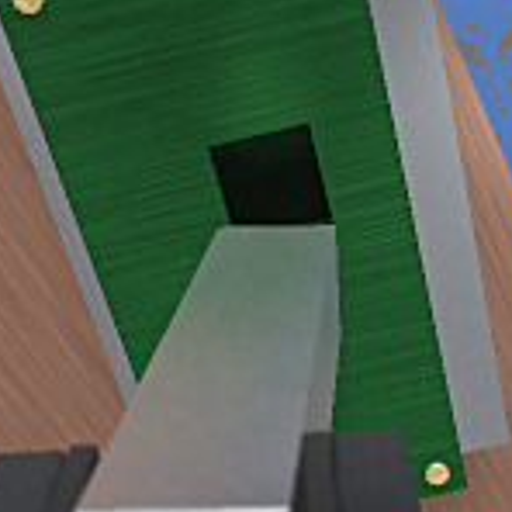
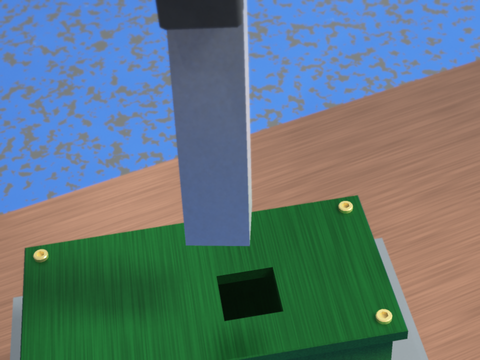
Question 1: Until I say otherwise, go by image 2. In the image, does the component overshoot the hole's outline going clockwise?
Yes.
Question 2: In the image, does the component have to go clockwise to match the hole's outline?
No.
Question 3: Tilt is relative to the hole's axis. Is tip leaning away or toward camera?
toward
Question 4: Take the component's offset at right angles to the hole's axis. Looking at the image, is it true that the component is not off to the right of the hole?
Yes
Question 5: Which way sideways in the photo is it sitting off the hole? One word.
left
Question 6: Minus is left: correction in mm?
6.2 mm
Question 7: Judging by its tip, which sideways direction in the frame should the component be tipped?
Right
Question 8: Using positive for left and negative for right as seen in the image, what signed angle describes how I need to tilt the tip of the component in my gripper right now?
-3°
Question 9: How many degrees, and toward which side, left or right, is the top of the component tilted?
3 degrees, right
